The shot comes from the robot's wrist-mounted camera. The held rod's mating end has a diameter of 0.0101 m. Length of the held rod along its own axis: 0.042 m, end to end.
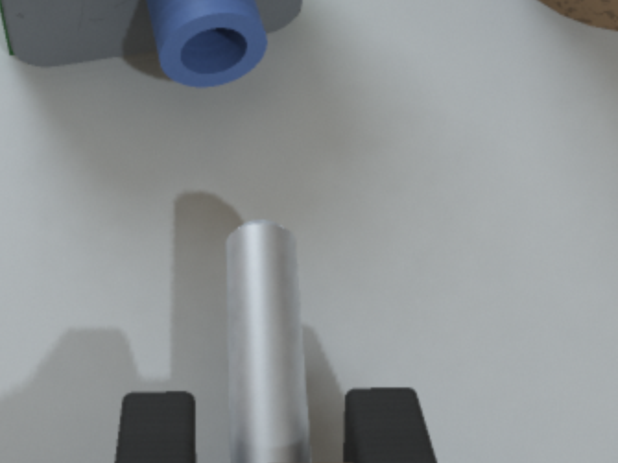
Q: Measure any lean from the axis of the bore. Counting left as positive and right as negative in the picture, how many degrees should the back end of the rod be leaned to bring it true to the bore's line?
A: -10.7°
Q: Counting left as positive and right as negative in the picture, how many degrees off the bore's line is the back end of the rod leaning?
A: 10.7°
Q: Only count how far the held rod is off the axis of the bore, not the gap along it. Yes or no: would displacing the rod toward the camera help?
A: Yes
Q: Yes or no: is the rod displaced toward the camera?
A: No
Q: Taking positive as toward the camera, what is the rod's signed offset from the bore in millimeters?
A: -2.8 mm
